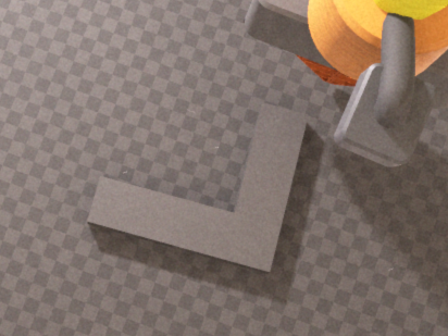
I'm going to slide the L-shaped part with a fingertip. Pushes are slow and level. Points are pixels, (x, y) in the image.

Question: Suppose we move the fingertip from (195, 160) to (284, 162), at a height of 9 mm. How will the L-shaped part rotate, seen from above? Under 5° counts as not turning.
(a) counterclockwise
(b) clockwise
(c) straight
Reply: b
